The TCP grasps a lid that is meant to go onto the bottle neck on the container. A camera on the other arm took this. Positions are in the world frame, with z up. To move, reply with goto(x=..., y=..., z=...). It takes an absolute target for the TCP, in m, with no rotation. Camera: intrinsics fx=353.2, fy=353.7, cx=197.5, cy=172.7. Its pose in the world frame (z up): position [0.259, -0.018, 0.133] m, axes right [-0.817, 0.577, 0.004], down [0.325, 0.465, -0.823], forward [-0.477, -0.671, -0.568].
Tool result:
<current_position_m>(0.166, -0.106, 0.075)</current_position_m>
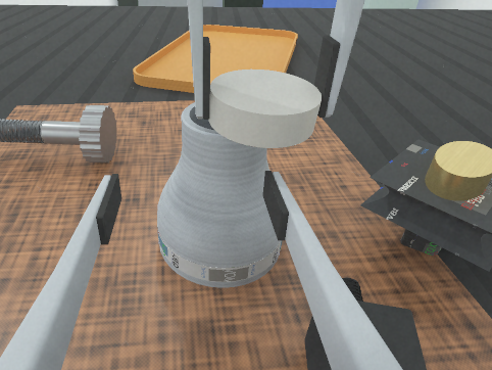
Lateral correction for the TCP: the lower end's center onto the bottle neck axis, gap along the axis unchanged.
goto(x=0.172, y=-0.120, z=0.075)
